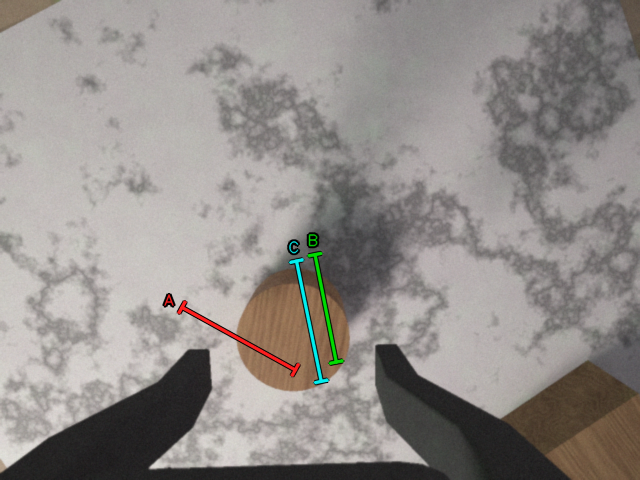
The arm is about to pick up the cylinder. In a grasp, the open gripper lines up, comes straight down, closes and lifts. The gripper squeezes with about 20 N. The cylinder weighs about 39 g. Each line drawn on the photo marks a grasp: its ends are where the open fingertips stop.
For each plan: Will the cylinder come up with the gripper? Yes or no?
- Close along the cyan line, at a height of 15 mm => Yes
